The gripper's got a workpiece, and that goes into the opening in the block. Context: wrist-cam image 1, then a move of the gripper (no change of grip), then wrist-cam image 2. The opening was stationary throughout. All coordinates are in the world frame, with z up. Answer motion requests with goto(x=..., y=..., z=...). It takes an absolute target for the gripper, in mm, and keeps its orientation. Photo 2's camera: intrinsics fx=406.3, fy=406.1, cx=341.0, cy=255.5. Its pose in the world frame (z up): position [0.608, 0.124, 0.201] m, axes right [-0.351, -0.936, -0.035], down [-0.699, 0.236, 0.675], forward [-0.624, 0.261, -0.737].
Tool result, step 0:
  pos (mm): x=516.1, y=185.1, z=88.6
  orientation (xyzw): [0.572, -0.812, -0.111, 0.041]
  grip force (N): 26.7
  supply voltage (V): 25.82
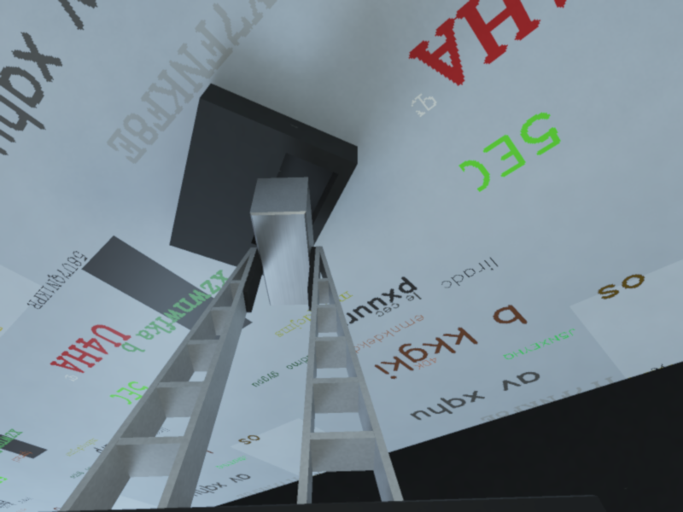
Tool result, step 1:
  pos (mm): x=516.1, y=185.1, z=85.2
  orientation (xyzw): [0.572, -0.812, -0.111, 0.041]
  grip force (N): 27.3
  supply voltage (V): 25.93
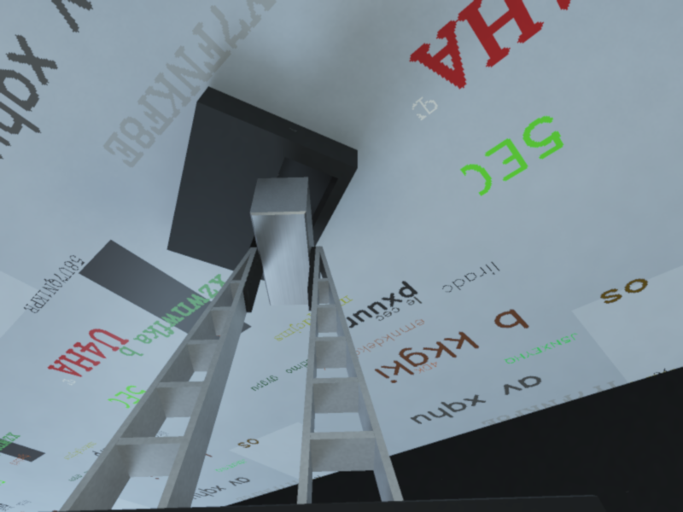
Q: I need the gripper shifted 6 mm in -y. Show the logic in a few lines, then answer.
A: Now at x=516.1, y=185.1, z=85.2
Move by x=0.0, y=-6.0, z=0.0
x: 516.1 + 0.0 = 516.1
y: 185.1 - 6.0 = 179.1
z: 85.2 + 0.0 = 85.2
=> goto(x=516.1, y=179.1, z=85.2)
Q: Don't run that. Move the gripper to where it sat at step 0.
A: goto(x=516.1, y=185.1, z=88.6)
